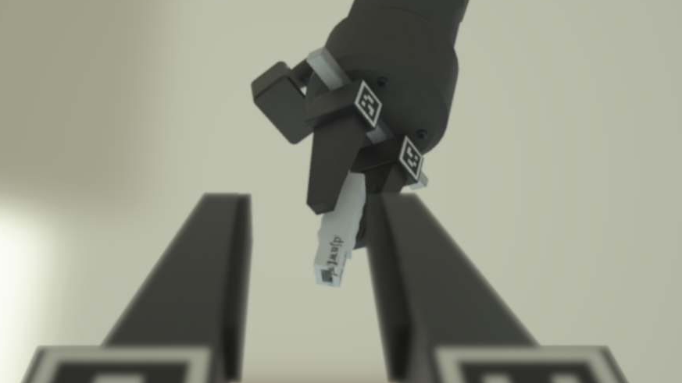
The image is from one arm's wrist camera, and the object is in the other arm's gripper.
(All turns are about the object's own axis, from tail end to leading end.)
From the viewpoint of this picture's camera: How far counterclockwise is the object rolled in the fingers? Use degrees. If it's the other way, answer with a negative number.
-31
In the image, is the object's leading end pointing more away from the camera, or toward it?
Toward
